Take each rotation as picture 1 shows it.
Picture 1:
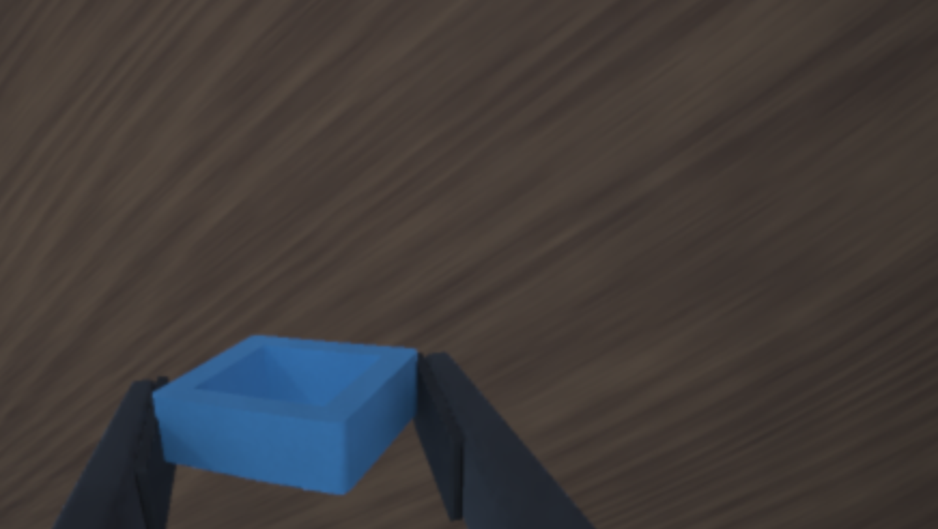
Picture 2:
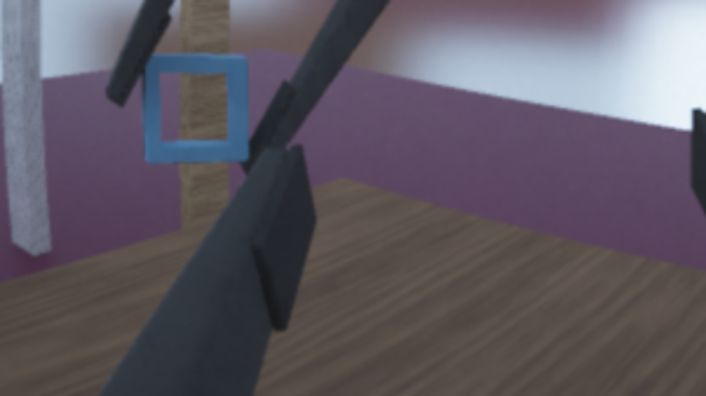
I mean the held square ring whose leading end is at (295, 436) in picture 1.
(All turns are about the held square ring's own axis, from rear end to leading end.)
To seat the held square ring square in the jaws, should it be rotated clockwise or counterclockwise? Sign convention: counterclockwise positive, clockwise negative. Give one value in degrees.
29.3
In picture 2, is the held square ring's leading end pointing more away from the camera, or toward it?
Toward
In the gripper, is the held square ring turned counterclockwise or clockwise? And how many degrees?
Clockwise, 29.3°
